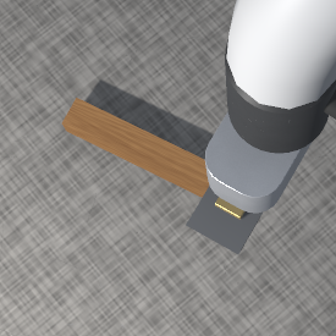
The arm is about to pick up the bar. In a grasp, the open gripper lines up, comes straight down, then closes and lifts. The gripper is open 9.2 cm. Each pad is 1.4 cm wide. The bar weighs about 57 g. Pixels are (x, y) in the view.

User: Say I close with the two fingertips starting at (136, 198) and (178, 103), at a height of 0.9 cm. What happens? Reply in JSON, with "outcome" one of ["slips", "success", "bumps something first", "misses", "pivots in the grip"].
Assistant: {"outcome": "success"}
